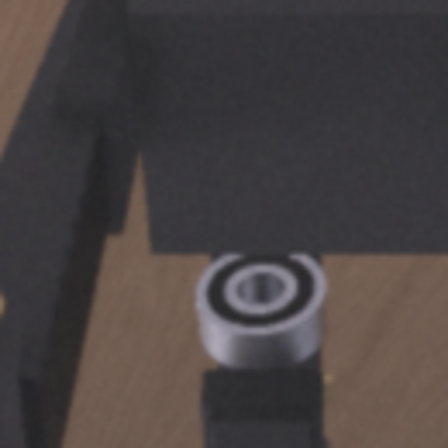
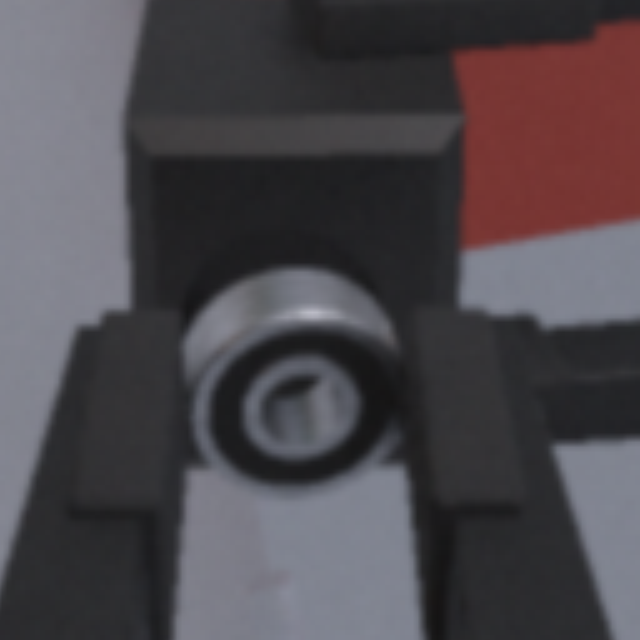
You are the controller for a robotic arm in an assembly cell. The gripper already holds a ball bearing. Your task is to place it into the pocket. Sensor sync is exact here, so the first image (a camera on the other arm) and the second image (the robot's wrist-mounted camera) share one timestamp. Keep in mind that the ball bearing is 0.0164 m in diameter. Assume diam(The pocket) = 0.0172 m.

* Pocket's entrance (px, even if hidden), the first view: [314, 166]
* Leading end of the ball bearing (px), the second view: [288, 364]
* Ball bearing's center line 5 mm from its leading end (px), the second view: [298, 400]
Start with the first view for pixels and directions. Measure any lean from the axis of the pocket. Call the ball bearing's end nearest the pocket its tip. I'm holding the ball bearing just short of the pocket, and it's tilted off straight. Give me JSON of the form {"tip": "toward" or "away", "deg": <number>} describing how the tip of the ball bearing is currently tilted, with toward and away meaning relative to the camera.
{"tip": "away", "deg": 8.8}
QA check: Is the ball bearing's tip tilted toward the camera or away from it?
The tip is tilted 8.8° away from the camera.
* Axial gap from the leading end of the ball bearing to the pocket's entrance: 21 mm
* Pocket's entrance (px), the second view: [281, 318]
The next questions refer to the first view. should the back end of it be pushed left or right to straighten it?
left
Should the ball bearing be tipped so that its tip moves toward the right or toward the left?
Its tip should move toward the right.
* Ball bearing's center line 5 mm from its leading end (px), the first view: [263, 318]
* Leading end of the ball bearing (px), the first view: [260, 288]
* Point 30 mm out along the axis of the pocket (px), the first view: [314, 331]
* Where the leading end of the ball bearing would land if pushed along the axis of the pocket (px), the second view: [288, 247]
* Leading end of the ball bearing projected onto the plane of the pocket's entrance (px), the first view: [257, 170]
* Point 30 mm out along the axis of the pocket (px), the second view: [280, 505]
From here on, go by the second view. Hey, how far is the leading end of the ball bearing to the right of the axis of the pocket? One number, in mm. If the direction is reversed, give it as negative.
1
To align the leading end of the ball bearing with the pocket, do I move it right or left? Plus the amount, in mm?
Left, 1 mm
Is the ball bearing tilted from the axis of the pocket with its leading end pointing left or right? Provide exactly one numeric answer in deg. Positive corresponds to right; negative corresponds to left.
-8.7
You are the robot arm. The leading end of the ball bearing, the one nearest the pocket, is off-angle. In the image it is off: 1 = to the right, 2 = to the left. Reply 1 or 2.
2
